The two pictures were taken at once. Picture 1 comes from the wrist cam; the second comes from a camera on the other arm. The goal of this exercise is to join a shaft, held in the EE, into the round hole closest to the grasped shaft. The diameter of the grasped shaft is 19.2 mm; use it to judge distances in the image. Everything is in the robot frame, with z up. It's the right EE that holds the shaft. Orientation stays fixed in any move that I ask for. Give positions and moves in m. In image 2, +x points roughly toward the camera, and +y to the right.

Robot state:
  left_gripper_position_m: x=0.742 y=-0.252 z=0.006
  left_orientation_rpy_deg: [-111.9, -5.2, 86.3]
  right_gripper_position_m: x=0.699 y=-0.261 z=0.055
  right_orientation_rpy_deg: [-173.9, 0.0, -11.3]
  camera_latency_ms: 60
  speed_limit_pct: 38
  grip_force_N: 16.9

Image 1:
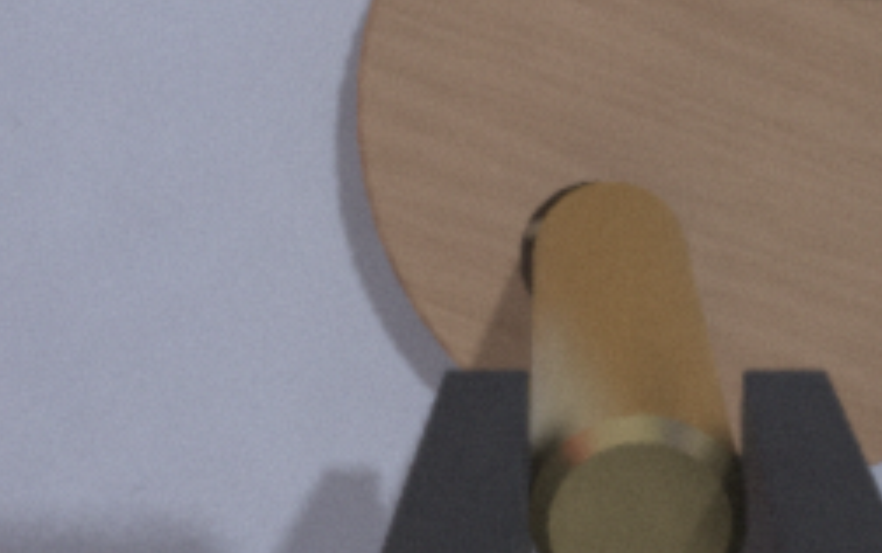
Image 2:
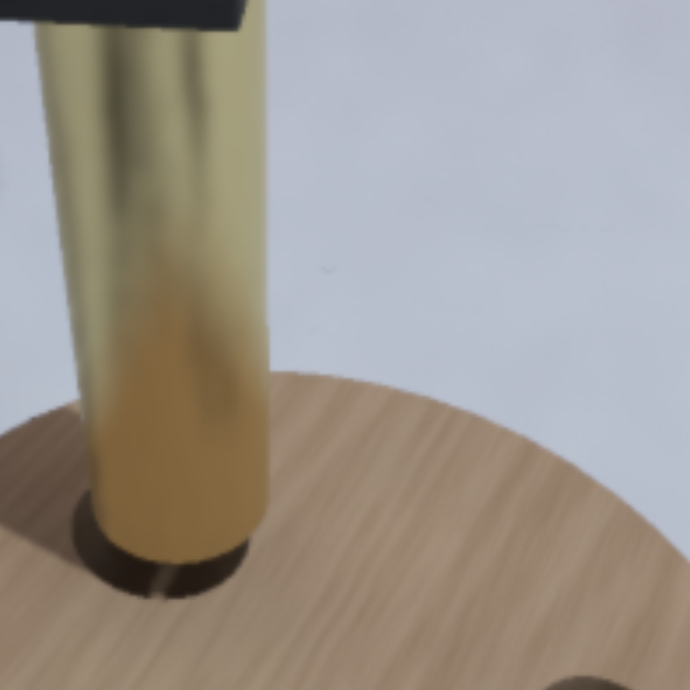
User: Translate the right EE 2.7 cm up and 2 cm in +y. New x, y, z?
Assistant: x=0.699 y=-0.241 z=0.082

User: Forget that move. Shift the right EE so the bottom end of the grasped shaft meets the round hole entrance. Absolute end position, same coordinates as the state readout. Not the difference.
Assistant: x=0.697 y=-0.263 z=0.049
